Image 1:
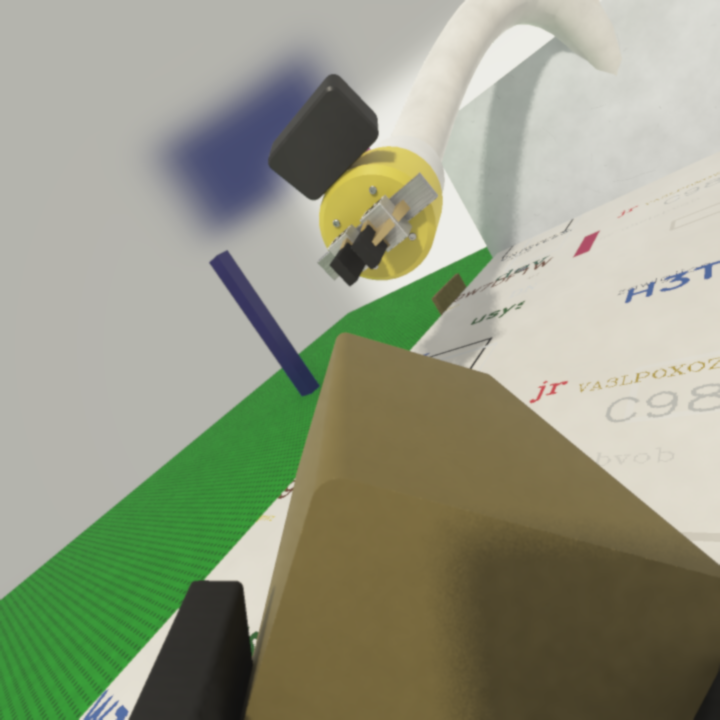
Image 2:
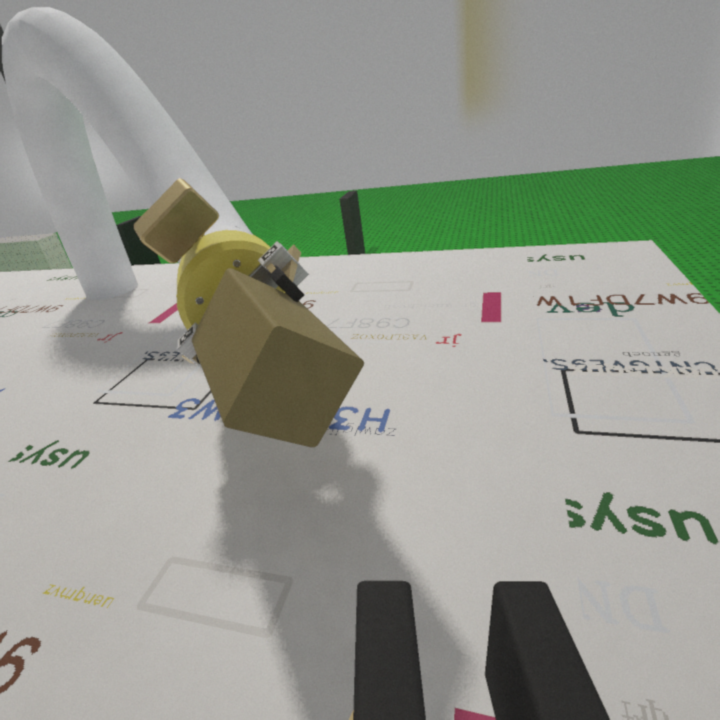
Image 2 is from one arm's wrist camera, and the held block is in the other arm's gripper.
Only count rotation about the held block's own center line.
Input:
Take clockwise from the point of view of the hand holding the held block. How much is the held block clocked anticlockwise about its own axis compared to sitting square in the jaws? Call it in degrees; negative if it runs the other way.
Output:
-17
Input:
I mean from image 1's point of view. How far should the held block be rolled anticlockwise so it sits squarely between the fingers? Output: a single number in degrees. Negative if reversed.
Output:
17
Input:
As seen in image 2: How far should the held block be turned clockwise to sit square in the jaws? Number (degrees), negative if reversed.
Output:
17
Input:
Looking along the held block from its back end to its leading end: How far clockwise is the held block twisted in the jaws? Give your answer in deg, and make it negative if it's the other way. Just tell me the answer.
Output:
17
